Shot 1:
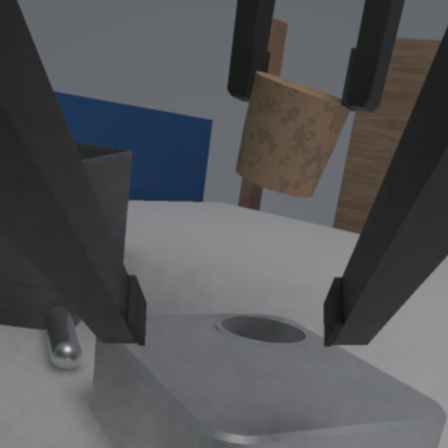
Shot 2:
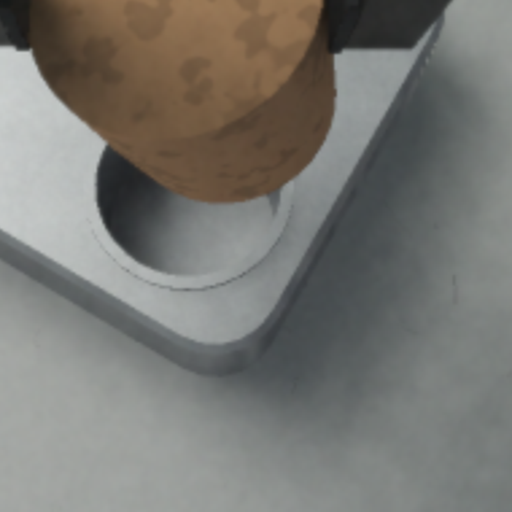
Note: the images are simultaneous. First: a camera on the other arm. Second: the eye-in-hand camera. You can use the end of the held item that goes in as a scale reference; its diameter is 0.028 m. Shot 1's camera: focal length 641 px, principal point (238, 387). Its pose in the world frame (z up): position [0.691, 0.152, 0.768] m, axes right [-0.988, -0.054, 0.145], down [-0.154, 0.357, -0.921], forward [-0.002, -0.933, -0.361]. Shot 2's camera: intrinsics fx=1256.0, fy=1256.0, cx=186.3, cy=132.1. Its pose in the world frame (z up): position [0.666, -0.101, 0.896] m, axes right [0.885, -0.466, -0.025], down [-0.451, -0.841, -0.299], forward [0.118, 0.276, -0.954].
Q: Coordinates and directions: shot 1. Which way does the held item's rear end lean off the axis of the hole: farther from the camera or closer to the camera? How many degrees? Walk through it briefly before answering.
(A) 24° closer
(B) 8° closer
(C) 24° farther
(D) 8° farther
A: If it were straight, the held item would be seen about 87° from end-on
It's seen about 79° from end-on
Its rear end leans 87 - 79 = 8° closer to the camera, so its lower end points farther from the camera
=> B
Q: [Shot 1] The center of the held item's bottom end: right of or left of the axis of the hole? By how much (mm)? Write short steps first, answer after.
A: Lower end at (274, 182), hole at (263, 329)
Gap along the axis ≈ 46.2 mm
Pushed straight in, it lands at (251, 323)
Its miss has a component of 12.5 px left
Scale that way ≈ 2.98 px/mm
Offset = 12.5 / 2.98 = 4.2 mm
=> left, 4.2 mm
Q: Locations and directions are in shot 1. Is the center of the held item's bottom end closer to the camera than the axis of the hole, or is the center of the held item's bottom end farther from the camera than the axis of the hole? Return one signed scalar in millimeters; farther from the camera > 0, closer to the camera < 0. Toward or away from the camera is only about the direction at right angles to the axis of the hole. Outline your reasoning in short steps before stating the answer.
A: Shot 1: lower end at (274, 182), hole at (263, 329)
Shot 2: lower end at (228, 100), hole at (188, 184)
Let g be the gap along the axis, d the offset away from shot 1's camera, and s the offset to the right in shot 1
s ≈ -4.2 mm
In shot 1 it looks 45.7 mm out along the axis: 0.96 g + 0.27 d = 45.7
In shot 2 it looks 9.4 mm out along the axis: 0.26 g - 0.9 d - 0.36 s = 9.4
Solving: g = 46.3 mm, d = 4.6 mm
=> 4.6
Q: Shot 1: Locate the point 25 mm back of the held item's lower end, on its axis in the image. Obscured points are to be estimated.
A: (301, 98)
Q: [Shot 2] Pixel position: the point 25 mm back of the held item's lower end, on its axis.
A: (177, 8)
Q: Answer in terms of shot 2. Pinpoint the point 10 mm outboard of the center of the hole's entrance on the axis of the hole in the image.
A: (186, 166)
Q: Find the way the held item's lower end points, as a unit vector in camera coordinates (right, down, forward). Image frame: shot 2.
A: [0.23, 0.34, 0.91]
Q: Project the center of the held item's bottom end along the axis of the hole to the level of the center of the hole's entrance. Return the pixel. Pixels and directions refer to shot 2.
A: (226, 198)
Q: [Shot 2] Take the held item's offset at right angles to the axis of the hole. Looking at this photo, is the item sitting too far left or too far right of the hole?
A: It's sitting too far right.
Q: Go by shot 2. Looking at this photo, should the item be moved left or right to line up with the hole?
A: It should be moved left.
